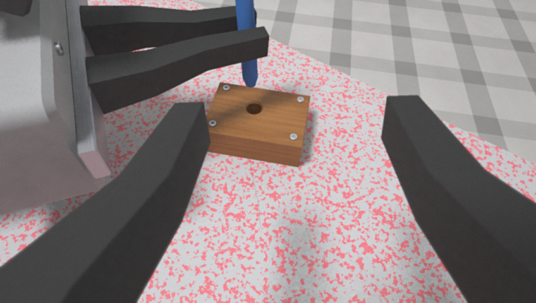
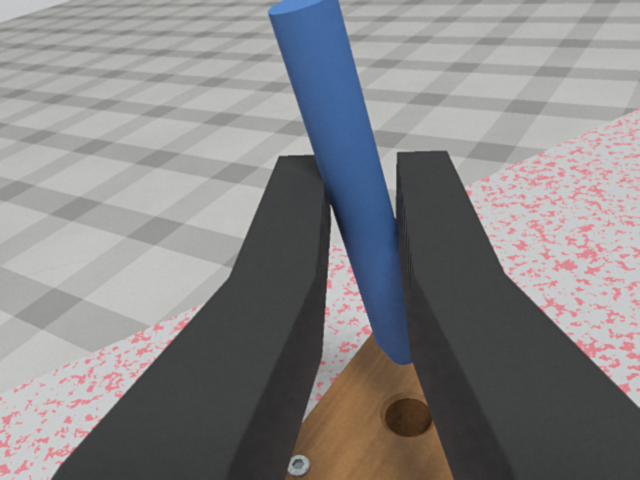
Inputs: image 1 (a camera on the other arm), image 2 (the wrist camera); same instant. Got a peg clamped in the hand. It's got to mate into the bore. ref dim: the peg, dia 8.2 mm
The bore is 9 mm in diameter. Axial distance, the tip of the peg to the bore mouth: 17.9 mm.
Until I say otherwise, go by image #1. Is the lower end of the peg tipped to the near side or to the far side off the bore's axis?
near side

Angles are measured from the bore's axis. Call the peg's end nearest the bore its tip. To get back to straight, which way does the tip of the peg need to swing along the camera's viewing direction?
Away from the camera

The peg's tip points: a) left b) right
b

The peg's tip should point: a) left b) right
a

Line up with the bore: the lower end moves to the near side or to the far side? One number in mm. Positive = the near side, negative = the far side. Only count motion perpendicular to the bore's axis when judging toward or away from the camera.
-1

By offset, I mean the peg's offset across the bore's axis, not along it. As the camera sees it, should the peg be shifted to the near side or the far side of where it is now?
the far side

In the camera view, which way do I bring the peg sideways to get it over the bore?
To the right

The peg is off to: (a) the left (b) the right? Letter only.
a

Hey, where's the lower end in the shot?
[250, 84]

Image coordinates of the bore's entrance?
[254, 107]

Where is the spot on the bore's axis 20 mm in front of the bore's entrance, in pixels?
[254, 80]

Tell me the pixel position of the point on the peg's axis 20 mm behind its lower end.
[248, 50]

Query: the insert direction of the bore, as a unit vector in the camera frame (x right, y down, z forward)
[-0.04, 0.61, 0.79]

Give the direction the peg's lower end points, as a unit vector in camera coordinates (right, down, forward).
[0.03, 0.71, 0.70]

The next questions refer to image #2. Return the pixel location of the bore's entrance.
[408, 413]

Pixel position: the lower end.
[405, 353]

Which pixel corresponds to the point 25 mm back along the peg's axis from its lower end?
[370, 235]

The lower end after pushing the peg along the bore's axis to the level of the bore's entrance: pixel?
[410, 422]

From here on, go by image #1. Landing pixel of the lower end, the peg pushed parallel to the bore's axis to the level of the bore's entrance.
[250, 108]
